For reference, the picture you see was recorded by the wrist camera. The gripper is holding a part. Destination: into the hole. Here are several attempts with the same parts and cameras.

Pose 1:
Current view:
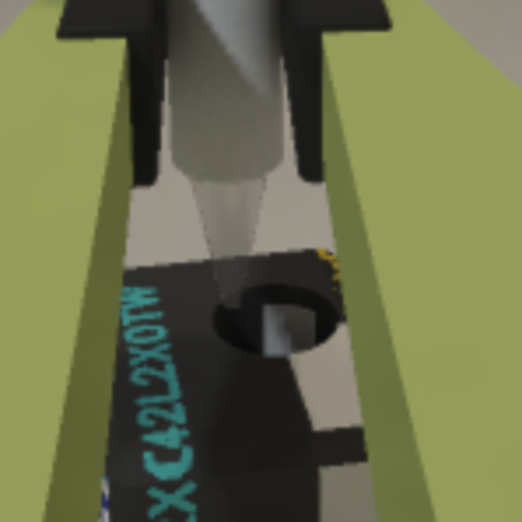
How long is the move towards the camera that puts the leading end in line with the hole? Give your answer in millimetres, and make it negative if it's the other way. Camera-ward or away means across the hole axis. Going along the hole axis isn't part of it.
-3.9
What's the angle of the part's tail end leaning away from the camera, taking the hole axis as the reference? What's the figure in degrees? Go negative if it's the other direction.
0.0
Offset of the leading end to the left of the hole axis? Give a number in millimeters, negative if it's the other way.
+4.6
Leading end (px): [231, 304]
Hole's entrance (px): [275, 318]

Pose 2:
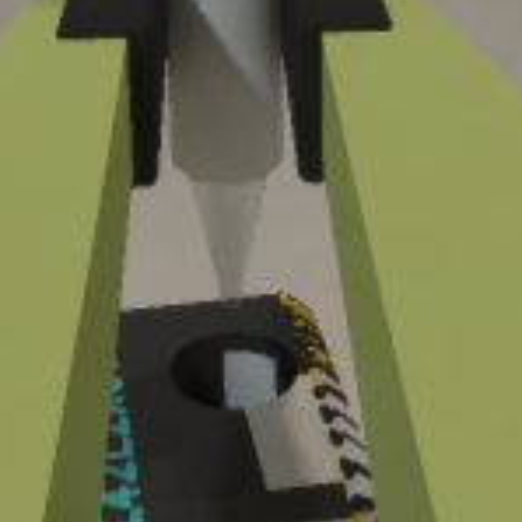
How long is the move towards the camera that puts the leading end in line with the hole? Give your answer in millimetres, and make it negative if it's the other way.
0.0
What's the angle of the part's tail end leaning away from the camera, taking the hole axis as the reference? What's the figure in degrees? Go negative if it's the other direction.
0.0
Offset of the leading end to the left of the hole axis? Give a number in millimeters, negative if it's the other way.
0.0
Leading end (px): [231, 304]
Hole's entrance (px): [233, 368]

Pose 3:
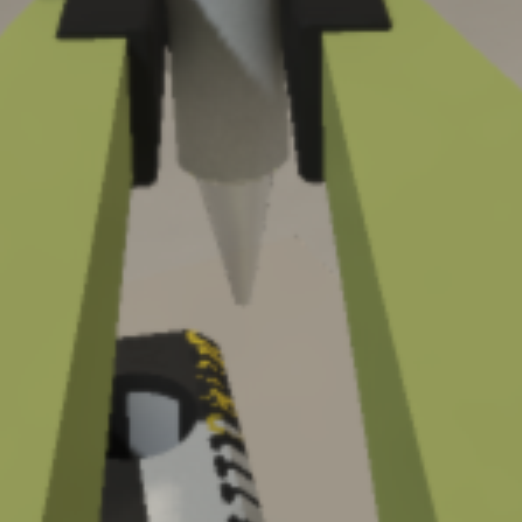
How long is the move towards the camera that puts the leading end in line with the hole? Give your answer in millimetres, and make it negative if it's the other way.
+2.4
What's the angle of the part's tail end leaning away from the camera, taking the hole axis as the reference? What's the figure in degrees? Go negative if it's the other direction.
+1.8
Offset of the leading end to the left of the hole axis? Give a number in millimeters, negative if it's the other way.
-12.2
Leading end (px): [243, 301]
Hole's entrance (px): [132, 414]

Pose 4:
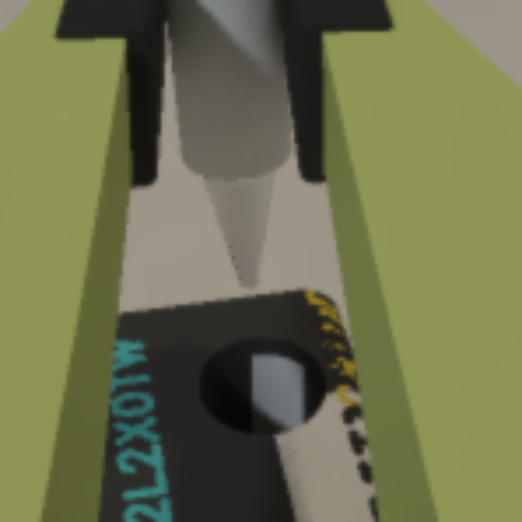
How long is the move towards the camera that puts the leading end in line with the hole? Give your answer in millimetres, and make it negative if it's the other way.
+4.7
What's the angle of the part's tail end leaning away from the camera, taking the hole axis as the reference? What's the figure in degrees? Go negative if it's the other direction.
+3.8
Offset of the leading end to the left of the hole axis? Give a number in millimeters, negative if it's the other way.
+1.3
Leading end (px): [248, 284]
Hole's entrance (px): [262, 384]

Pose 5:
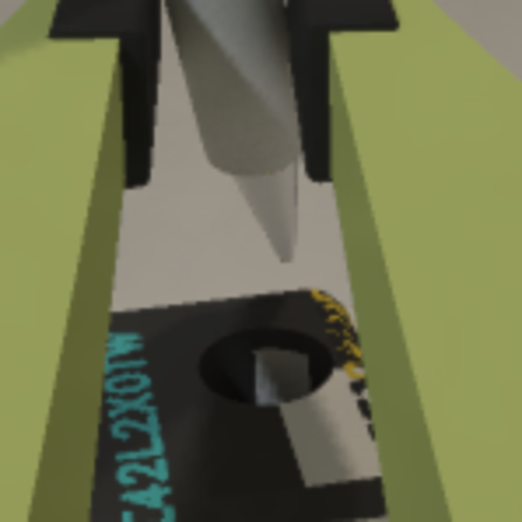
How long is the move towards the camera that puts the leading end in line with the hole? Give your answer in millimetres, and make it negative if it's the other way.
+14.2
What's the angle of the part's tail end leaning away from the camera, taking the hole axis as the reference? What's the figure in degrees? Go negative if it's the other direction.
-15.6
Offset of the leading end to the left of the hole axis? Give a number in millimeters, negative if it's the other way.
-2.7
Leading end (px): [287, 257]
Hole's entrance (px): [265, 364]

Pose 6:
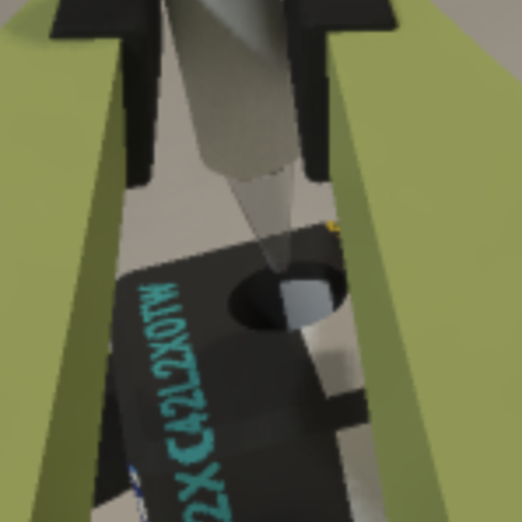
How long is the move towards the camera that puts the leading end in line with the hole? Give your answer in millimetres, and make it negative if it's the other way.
-3.0
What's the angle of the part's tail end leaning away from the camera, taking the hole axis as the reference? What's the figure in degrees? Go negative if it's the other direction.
-10.8
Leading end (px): [280, 267]
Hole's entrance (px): [287, 295]

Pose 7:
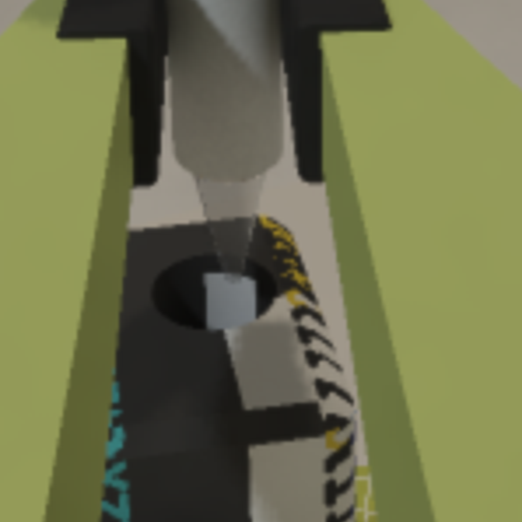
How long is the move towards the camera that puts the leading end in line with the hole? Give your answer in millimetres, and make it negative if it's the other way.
-0.2
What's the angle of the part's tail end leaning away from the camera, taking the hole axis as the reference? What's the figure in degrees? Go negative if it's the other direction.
-5.4
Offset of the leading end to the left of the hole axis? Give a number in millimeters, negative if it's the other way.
-2.1
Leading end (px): [233, 277]
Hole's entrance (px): [214, 290]

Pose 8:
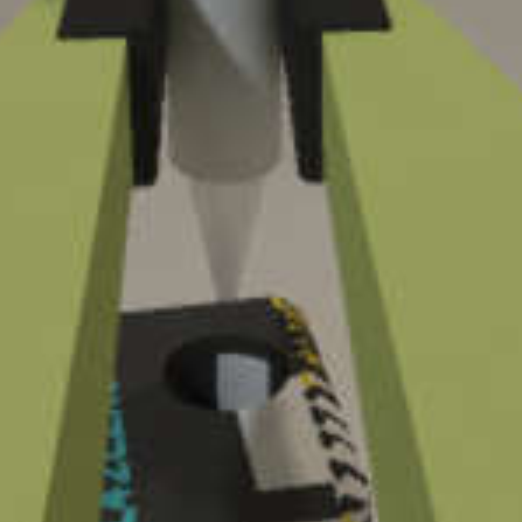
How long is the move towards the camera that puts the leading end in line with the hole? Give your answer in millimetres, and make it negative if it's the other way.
-1.8
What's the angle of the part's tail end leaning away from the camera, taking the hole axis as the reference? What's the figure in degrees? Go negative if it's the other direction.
-0.1
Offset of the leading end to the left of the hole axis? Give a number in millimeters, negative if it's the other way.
-0.3
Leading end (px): [227, 304]
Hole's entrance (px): [226, 370]
